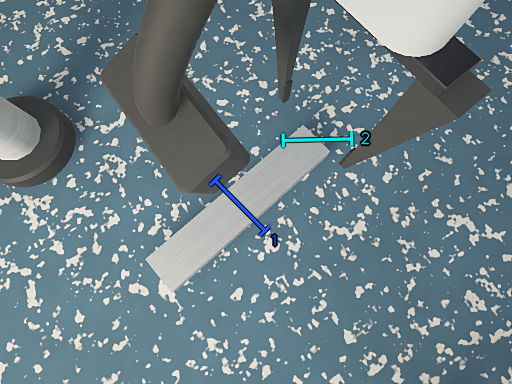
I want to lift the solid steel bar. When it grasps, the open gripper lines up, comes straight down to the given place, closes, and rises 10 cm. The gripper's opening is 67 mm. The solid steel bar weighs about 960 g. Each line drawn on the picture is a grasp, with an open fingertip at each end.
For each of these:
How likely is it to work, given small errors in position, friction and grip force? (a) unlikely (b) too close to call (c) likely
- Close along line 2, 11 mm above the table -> a
